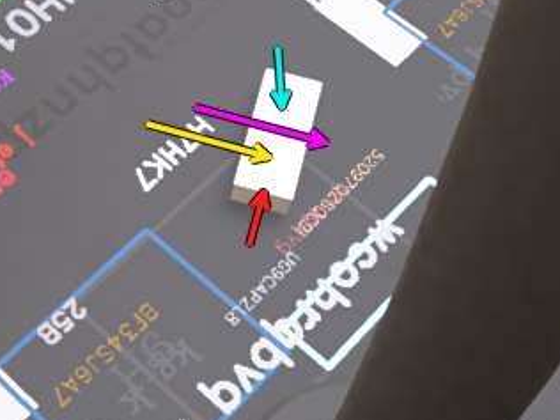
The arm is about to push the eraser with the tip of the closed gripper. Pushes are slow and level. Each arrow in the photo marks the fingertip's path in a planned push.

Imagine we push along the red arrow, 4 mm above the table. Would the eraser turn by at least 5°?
No
